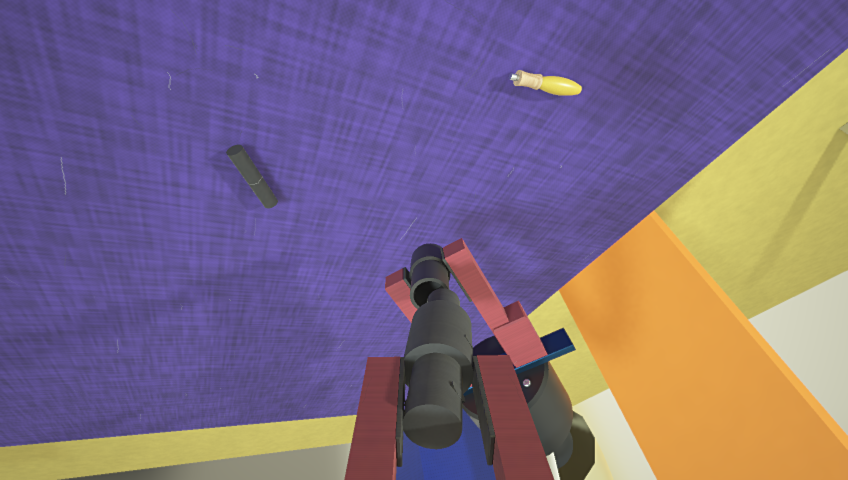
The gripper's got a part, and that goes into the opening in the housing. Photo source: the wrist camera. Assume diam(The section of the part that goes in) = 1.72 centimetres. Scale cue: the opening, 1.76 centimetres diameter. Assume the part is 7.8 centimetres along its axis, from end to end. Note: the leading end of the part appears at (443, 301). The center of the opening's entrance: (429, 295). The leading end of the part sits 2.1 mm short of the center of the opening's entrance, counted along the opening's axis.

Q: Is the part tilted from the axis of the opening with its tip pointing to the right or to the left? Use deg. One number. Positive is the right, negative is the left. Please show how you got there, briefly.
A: Tip at (443, 301)
50 mm back along its center line: (437, 368)
If it were straight, that would be at (447, 368)
The difference has a component of 10.3 px to the left
At about 2.52 px/mm, that's 10.3 / 2.52 = 4.1 mm
Its back end leans asin(4.1 / 50) = 5° that way, so its tip points to the right
Final answer: +5

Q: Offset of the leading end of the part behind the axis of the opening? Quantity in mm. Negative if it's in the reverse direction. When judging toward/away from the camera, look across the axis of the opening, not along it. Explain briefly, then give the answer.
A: Tip at (443, 301), opening at (429, 295)
Gap along the axis ≈ 2.1 mm
Pushed straight in, it lands at (443, 299)
Its miss has a component of 4.3 px away from the viewer
Scale that way ≈ 1.64 px/mm
Offset = 4.3 / 1.64 = 2.6 mm
Final answer: +2.6

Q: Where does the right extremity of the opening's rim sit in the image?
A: (446, 295)

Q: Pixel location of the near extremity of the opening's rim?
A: (429, 281)

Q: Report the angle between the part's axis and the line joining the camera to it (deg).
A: 32°

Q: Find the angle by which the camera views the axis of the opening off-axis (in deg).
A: 30°

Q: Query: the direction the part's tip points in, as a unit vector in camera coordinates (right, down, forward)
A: [0.11, -0.36, 0.93]

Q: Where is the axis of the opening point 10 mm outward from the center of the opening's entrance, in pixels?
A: (429, 305)

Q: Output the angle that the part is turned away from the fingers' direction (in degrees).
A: 7°
